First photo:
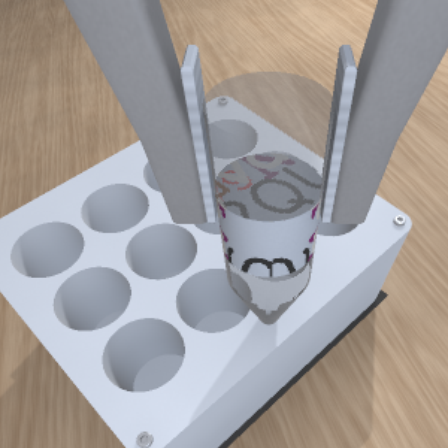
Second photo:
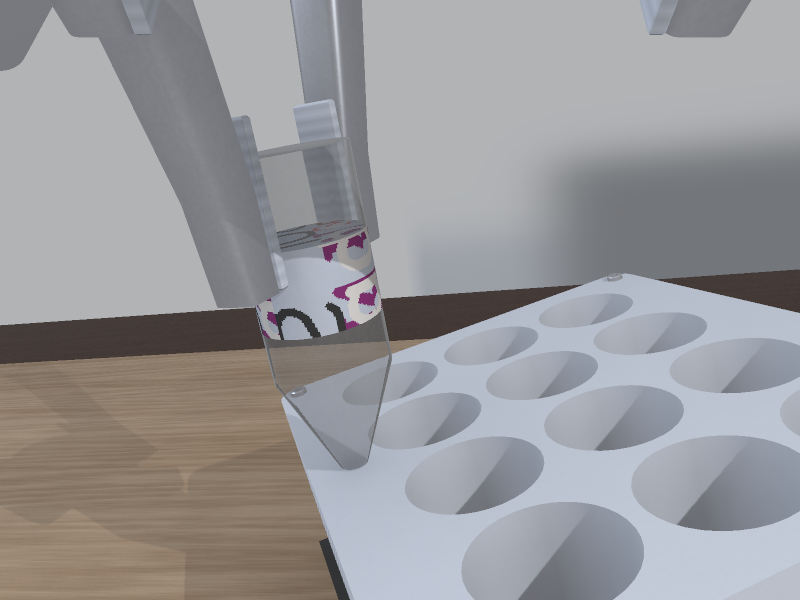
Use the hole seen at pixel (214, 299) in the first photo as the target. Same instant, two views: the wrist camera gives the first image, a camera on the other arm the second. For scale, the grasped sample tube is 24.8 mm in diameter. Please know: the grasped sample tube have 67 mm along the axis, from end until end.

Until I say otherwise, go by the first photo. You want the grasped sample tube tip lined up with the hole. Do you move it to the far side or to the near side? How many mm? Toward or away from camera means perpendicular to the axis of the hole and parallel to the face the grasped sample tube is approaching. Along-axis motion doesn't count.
10.3 mm to the far side
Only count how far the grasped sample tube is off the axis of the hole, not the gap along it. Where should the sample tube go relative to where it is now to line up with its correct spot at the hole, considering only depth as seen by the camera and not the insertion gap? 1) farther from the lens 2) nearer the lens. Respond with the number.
1
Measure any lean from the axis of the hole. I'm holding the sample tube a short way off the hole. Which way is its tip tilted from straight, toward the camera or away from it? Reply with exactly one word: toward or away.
toward
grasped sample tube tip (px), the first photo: (268, 317)
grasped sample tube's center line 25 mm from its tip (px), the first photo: (268, 265)
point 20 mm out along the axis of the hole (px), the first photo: (205, 263)
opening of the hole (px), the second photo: (424, 419)
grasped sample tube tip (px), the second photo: (354, 462)
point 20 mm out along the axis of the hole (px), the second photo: (401, 340)
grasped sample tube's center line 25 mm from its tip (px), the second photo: (330, 356)
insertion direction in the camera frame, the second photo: [0.27, 0.93, 0.24]
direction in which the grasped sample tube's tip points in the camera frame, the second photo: [0.17, 0.94, 0.29]
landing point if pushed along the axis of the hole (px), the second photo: (354, 463)
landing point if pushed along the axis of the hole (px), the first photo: (268, 318)
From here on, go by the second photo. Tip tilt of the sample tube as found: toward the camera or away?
As found, the tip is tilted 3.2° away from the camera.
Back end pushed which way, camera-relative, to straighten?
Away from the camera.
